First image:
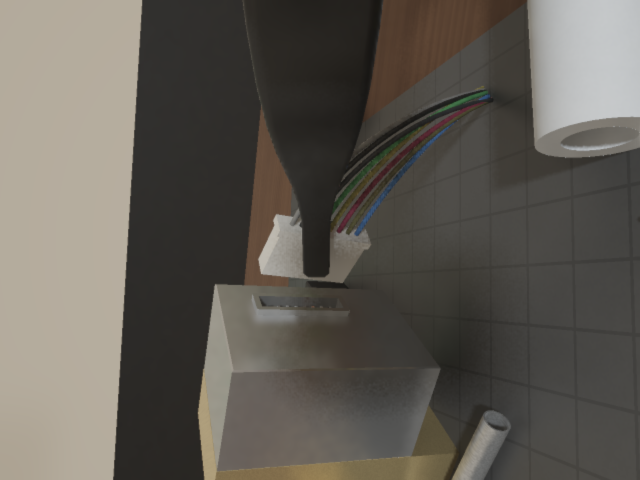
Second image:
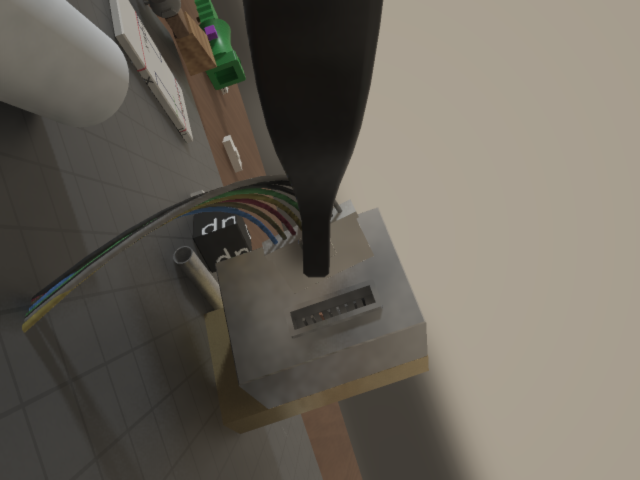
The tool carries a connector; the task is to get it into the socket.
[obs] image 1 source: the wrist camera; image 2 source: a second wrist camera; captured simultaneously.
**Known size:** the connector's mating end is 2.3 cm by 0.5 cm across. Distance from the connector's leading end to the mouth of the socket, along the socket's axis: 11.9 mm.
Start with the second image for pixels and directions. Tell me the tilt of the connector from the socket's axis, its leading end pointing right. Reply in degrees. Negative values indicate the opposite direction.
6
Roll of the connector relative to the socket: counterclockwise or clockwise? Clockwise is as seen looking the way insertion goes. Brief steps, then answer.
Across its leading end, its midline runs from [293, 288] to [371, 250]
Matched to the socket, that would run from [292, 286] to [372, 252]
So it's rolled about 3° counterclockwise
=> counterclockwise
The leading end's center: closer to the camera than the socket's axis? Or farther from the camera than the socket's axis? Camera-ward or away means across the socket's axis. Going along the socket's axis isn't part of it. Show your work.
The second image: leading end at [332, 269], socket at [332, 307]
The first image: leading end at [301, 272], socket at [301, 302]
Let g be the gap along the axis, d the offset away from the second image's camera, and s the offset to the right in the second image
s ≈ 3.8 mm
In the second image it looks 9.0 mm out along the axis: 0.41 g + 0.91 d - 0.03 s = 9.0
In the first image it looks 7.6 mm out along the axis: 0.87 g - 0.45 d - 0.2 s = 7.6
Solving: g = 12.0 mm, d = 4.6 mm
=> farther
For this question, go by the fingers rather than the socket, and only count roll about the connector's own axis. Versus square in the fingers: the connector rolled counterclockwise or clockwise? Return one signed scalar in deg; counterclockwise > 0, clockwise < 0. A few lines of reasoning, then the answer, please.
Across its leading end, its midline runs from [293, 288] to [371, 250]
Square in the fingers, that would run from [292, 281] to [373, 257]
So it's rolled about 13° counterclockwise
=> 13
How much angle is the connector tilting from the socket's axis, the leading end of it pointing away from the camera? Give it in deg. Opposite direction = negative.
-21
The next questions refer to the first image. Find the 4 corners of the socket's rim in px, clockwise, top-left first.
[258, 295], [337, 297], [343, 308], [261, 306]
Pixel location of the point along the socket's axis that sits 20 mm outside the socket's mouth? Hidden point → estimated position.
[314, 237]
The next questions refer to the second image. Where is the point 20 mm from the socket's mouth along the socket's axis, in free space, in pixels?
[318, 276]
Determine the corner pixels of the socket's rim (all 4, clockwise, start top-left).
[289, 312], [369, 285], [375, 302], [294, 330]
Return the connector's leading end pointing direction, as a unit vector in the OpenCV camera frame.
[0.39, 0.69, 0.61]
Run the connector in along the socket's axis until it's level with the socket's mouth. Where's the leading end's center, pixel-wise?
[339, 288]
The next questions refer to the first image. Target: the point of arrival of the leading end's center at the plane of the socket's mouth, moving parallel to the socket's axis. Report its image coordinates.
[293, 311]
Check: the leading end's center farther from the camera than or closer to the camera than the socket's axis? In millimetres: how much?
closer, 5.8 mm
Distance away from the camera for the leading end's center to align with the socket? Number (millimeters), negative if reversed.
5.8
